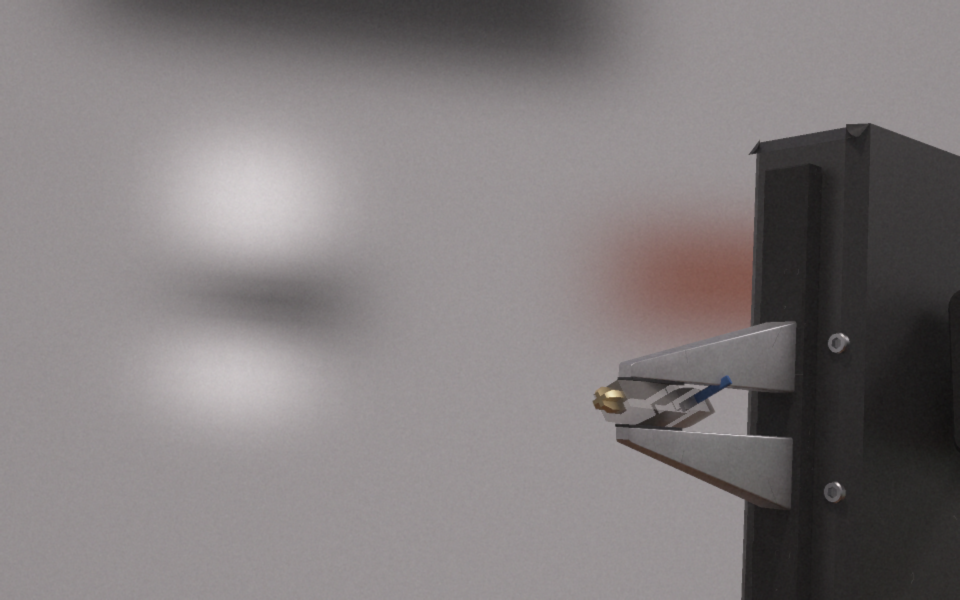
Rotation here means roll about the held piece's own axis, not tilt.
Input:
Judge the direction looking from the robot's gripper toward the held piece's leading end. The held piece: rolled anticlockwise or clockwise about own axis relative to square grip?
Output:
clockwise

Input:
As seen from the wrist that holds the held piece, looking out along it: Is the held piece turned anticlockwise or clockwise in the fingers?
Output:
clockwise

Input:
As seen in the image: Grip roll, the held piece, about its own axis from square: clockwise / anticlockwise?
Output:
anticlockwise

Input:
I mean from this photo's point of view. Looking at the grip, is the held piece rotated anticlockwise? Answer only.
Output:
yes
